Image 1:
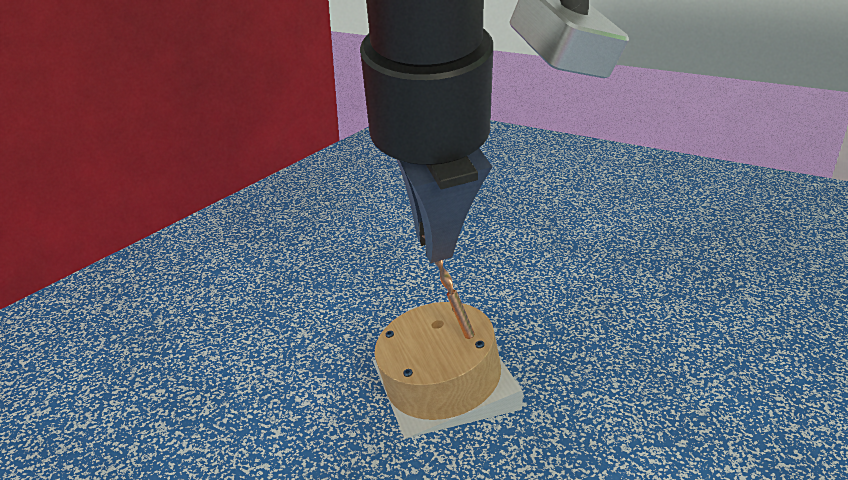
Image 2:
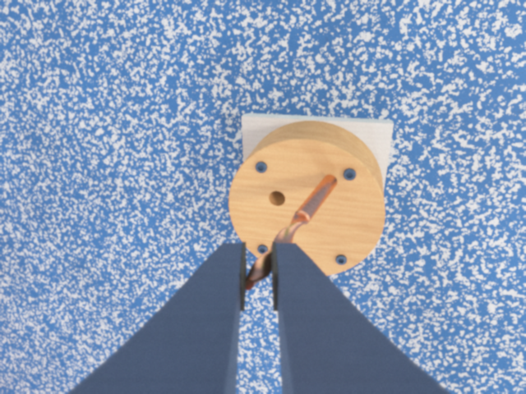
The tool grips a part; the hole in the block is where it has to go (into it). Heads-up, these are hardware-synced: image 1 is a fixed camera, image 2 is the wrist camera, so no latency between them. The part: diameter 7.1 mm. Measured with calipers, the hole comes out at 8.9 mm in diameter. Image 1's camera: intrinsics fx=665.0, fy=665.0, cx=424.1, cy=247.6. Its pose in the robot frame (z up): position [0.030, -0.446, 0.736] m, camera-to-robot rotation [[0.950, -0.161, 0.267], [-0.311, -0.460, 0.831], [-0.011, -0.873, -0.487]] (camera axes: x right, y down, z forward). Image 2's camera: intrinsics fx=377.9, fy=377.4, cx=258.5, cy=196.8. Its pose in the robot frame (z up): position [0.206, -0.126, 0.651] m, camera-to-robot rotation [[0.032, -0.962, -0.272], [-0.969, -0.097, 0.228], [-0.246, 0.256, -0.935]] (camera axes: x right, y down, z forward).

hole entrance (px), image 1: x=437, y=324
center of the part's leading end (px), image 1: x=470, y=336
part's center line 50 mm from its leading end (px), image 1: x=442, y=270
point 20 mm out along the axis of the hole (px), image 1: x=431, y=301
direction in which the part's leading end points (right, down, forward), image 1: [0.38, 0.88, 0.30]
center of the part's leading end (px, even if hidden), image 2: x=331, y=180
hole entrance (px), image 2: x=277, y=198
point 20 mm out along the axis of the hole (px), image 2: x=268, y=217
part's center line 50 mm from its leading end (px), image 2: x=284, y=239
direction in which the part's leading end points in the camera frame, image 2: [0.50, -0.49, 0.71]
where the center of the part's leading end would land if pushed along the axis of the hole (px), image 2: x=331, y=178
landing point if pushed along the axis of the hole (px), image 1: x=470, y=339

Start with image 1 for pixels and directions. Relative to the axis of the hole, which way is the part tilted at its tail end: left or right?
left

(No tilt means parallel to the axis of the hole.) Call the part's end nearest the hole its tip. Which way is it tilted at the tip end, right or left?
right

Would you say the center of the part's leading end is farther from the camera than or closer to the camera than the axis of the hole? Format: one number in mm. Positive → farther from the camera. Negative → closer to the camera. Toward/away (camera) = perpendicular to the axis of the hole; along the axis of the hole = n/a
-23.6

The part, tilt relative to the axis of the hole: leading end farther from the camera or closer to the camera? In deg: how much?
closer, 14.3 degrees

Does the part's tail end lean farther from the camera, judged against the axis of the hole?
yes

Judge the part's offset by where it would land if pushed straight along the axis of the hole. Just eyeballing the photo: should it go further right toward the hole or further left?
It should go further left.

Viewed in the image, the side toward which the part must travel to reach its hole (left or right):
Left
